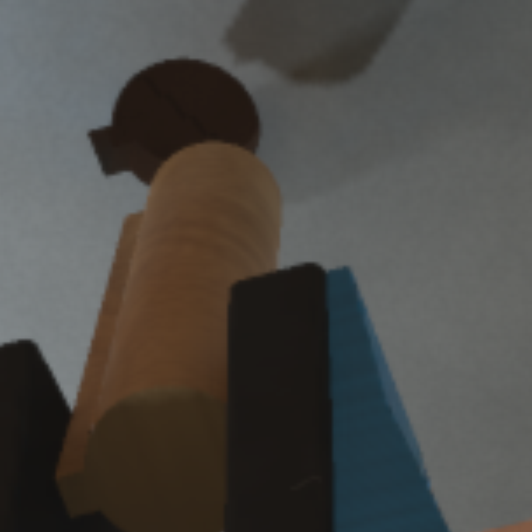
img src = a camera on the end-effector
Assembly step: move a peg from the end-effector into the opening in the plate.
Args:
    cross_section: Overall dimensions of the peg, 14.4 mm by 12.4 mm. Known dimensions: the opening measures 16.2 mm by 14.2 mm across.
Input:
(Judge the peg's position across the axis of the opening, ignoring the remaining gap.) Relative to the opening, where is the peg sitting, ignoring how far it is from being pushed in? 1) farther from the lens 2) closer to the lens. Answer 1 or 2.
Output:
1
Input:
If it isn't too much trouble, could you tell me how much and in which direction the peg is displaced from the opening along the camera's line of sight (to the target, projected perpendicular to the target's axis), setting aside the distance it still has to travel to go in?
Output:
3.5 mm away from the camera
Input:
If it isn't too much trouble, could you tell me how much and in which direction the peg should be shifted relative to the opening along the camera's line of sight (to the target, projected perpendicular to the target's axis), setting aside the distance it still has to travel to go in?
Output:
3.5 mm toward the camera
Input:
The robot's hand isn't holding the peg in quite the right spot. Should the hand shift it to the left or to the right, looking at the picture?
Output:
It should shift it to the left.
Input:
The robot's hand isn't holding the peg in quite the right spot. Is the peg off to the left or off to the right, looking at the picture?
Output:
It's off to the right.
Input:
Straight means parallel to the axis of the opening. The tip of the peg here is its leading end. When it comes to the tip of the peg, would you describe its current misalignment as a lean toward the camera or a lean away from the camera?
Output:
Away
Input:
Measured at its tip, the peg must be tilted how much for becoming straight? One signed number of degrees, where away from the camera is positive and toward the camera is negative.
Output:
-6°
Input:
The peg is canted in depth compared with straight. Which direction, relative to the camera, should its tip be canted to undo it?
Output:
Toward the camera
